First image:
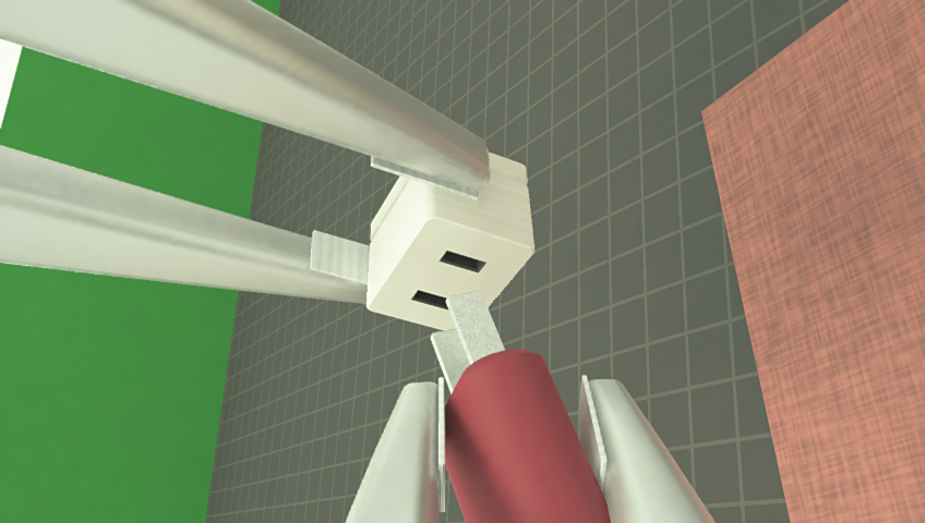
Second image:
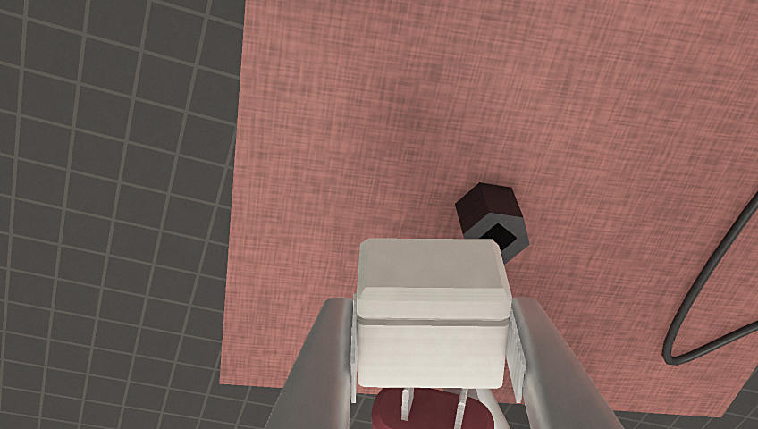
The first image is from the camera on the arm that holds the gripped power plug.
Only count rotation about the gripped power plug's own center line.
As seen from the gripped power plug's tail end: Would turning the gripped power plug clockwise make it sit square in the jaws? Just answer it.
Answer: no
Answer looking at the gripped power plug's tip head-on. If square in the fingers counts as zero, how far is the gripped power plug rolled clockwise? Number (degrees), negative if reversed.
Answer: -14
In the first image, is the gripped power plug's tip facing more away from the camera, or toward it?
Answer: away
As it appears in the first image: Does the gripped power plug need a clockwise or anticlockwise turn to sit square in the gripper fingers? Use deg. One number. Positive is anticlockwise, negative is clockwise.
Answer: 14
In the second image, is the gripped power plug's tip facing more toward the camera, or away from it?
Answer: toward
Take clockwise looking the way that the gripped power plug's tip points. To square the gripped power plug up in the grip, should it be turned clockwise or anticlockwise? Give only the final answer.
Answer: anticlockwise
